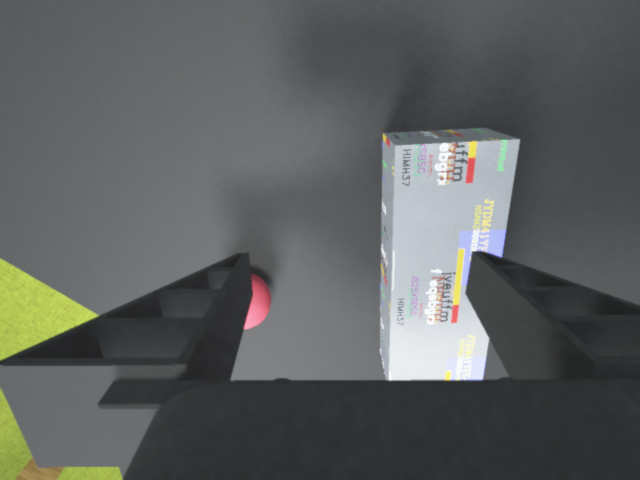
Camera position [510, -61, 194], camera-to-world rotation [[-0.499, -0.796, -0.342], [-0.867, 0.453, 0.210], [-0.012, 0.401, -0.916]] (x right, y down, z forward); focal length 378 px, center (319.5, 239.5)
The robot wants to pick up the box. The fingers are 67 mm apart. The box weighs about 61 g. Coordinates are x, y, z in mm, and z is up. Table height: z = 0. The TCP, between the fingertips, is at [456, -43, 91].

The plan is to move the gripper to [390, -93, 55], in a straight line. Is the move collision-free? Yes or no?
Yes

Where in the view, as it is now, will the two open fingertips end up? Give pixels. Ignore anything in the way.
[449, 300] and [606, 299]

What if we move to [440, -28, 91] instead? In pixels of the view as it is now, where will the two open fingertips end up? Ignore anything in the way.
[241, 330] and [443, 329]

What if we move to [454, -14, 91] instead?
[184, 317] and [389, 316]

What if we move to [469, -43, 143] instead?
[156, 362] and [546, 361]

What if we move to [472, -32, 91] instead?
[192, 247] and [415, 245]

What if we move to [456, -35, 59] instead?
[250, 242] and [421, 241]

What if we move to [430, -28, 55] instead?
[273, 295] and [430, 294]

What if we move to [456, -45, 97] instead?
[254, 280] and [483, 279]

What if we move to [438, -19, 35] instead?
[252, 269] and [393, 268]
